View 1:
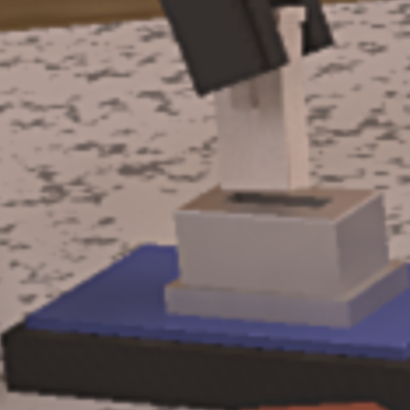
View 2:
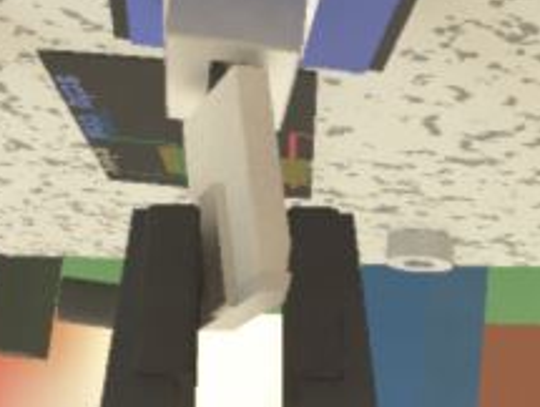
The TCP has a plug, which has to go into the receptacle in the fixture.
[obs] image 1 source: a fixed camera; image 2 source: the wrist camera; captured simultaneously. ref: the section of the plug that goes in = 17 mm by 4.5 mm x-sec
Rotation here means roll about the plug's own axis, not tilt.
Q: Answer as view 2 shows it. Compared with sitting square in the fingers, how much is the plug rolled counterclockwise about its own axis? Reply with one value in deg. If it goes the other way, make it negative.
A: -24
